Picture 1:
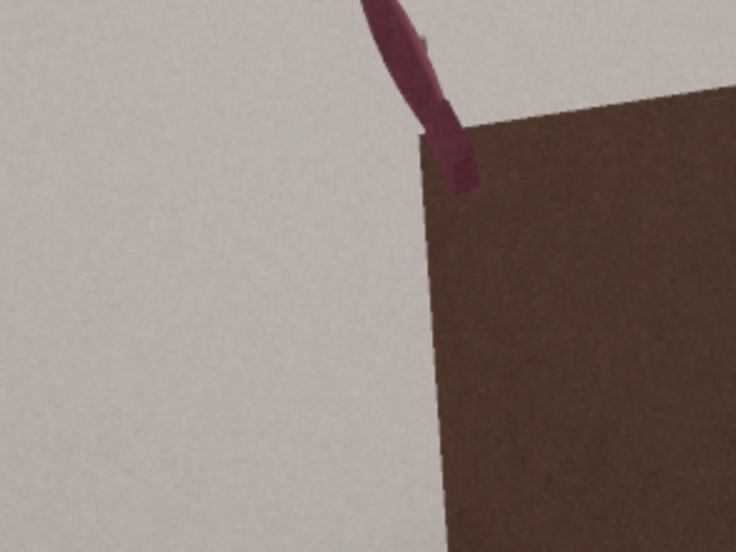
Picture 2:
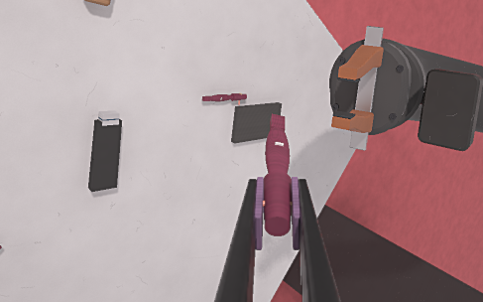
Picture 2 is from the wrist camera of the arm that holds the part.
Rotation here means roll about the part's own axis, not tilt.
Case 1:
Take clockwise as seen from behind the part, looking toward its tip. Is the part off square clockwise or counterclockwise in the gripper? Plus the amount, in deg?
13° clockwise

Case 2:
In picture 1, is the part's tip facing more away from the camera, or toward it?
toward

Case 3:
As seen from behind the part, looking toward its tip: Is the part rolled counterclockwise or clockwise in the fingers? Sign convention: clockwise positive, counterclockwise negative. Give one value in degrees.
13
